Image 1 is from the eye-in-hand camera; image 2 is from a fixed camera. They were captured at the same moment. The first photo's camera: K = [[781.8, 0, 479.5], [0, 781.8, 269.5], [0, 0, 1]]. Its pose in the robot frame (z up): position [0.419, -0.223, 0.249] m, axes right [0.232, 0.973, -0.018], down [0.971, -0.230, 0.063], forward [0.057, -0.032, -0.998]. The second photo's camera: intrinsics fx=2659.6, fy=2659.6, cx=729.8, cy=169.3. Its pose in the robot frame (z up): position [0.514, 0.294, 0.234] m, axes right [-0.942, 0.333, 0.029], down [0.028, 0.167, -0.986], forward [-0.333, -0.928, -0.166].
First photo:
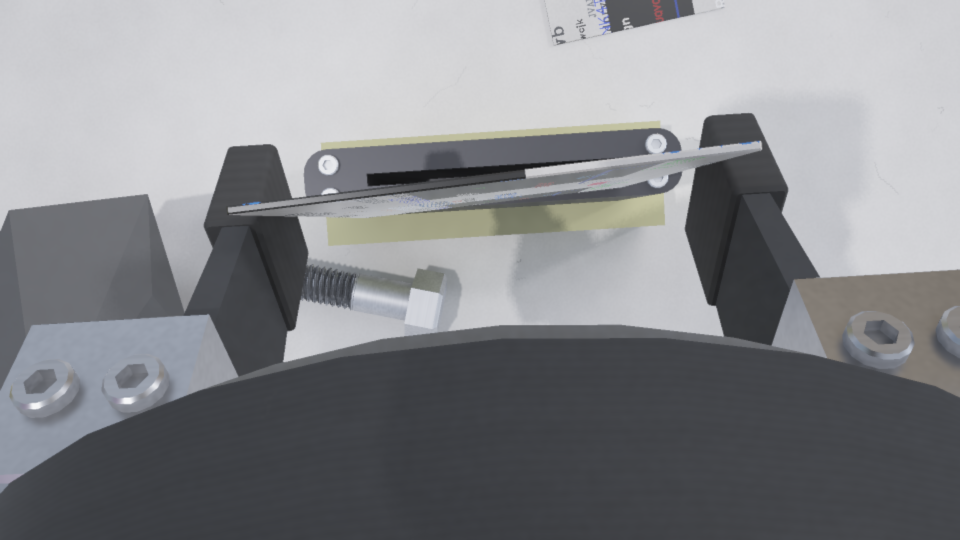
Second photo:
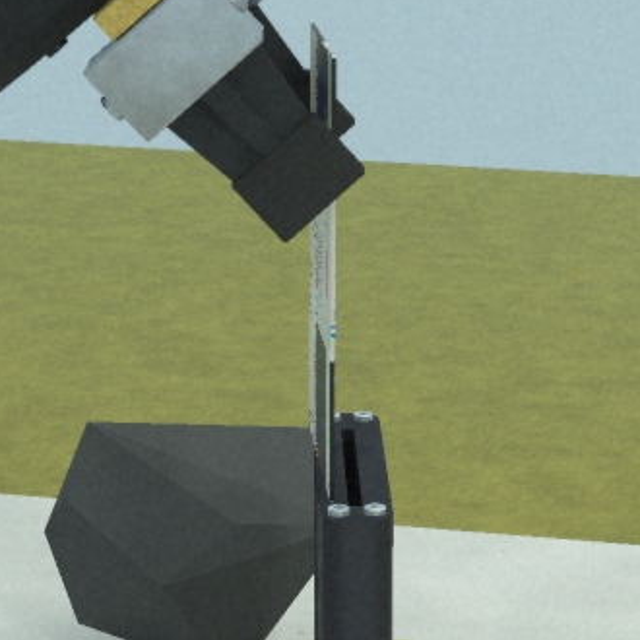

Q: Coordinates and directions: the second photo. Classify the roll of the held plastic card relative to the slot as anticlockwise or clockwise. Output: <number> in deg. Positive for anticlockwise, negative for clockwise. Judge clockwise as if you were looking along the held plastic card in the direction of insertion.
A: 3

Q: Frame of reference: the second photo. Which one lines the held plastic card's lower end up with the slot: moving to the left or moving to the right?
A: Right

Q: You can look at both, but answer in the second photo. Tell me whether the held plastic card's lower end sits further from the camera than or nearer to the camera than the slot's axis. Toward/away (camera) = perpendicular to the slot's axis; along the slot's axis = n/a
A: Further

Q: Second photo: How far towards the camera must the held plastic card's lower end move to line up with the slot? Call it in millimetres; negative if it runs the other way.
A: 1.5

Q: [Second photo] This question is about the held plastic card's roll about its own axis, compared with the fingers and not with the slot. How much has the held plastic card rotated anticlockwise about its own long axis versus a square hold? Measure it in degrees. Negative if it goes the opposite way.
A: 3

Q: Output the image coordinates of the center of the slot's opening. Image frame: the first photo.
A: (499, 171)

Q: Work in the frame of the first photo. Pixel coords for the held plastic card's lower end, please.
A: (493, 200)

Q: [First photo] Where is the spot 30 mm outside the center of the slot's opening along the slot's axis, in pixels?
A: (500, 160)

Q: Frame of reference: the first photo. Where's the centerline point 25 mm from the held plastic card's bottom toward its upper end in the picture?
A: (492, 196)

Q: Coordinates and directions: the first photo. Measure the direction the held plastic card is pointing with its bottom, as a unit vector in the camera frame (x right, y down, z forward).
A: [0.02, -0.06, 1.00]

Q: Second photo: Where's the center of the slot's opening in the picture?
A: (351, 465)

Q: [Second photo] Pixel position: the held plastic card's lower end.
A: (321, 463)

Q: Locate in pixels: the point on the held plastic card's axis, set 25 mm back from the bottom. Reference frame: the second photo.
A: (321, 342)

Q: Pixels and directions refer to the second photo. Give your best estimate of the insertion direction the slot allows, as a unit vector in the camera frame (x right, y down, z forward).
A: [-0.03, 0.99, 0.17]

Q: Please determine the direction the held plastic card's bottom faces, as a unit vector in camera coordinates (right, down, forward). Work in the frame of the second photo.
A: [-0.03, 0.99, 0.17]

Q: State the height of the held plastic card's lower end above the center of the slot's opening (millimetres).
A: 0.2

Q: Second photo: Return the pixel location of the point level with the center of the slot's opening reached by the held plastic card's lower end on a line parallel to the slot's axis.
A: (321, 463)

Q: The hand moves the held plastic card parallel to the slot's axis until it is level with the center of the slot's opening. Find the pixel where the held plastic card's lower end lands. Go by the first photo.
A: (493, 200)
